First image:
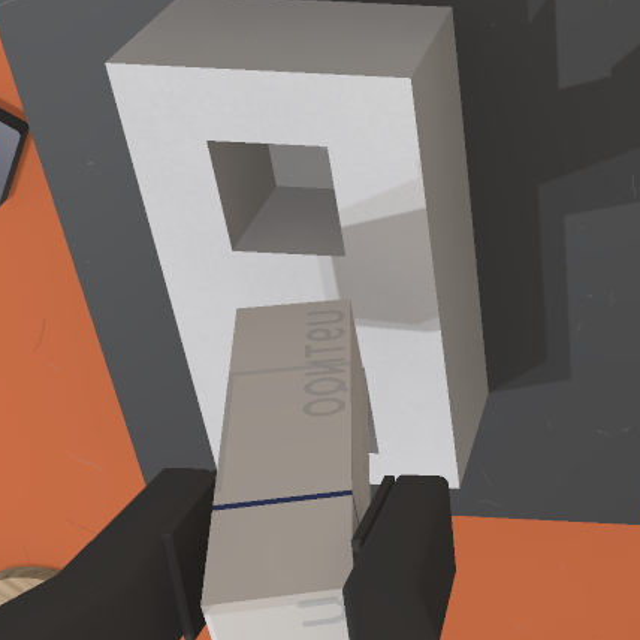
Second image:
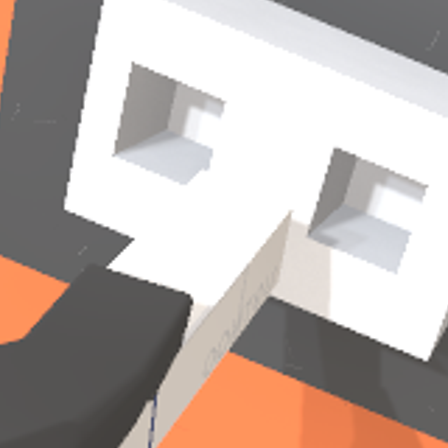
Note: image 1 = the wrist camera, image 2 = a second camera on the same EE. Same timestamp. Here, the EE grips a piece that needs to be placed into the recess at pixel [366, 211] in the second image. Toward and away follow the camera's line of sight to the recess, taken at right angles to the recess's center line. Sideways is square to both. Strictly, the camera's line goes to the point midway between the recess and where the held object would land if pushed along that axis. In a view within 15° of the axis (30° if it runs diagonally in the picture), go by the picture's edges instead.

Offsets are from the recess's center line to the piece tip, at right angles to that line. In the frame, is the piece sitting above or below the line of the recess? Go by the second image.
Above

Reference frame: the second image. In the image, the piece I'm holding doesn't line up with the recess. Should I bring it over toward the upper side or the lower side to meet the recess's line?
lower

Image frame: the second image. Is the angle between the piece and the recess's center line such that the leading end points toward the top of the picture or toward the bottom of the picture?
up

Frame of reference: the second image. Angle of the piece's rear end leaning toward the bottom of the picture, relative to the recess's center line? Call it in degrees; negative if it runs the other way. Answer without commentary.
+13

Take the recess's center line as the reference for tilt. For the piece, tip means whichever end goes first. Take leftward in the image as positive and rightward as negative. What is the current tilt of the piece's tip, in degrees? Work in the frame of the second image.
-5°

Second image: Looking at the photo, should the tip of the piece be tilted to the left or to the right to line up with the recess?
To the left.

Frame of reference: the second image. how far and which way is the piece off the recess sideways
20.1 mm left

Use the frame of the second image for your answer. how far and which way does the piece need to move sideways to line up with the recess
20.1 mm right

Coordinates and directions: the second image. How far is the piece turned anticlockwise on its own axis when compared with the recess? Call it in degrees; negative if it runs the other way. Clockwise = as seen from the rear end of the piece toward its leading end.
+1
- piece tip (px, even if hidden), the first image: (304, 347)
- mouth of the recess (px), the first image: (278, 200)
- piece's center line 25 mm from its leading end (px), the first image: (301, 429)
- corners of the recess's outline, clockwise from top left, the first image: (206, 140), (327, 146), (345, 256), (232, 251)
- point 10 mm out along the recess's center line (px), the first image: (261, 226)
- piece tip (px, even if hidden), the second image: (242, 225)
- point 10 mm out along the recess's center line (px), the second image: (352, 225)
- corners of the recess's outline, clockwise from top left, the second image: (334, 145), (428, 185), (396, 275), (306, 237)
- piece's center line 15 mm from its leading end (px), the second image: (209, 265)
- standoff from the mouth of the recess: 17.3 mm
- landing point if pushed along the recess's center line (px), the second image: (272, 202)
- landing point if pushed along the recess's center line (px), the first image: (330, 298)
